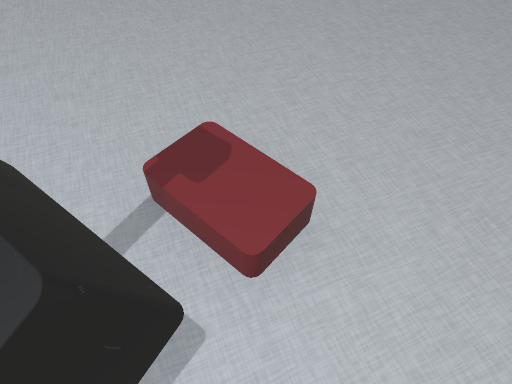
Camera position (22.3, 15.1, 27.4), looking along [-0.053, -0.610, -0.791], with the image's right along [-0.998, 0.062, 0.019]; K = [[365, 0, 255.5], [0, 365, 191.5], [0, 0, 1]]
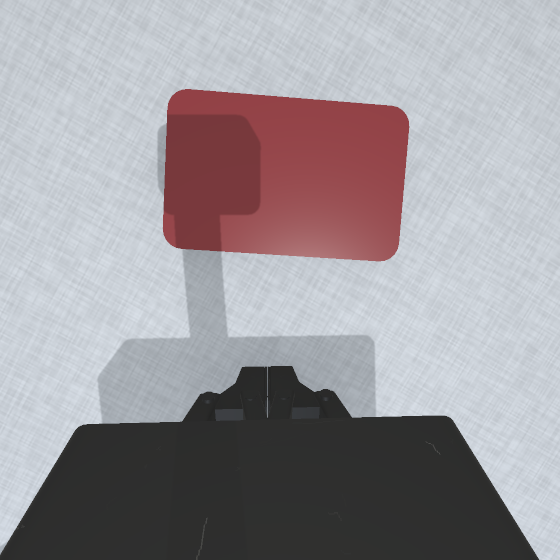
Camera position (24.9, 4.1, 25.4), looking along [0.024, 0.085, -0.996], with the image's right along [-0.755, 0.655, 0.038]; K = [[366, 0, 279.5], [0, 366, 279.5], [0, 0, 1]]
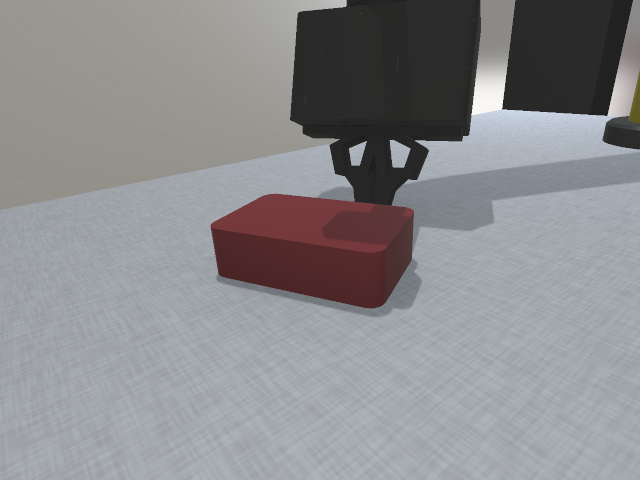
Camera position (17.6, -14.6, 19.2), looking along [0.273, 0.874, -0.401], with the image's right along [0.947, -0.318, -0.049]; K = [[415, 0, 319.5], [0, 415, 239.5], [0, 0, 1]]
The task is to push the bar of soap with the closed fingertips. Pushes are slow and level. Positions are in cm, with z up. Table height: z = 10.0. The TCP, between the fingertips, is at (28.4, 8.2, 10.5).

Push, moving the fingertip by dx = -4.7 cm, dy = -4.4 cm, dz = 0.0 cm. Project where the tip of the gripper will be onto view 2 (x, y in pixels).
(282, 223)

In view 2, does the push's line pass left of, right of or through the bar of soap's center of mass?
Through it

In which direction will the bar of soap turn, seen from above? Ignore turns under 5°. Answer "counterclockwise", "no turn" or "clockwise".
no turn

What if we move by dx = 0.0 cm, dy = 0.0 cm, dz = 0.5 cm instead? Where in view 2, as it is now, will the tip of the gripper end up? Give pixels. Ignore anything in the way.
(267, 382)

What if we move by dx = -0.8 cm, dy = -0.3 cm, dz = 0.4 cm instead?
(277, 364)
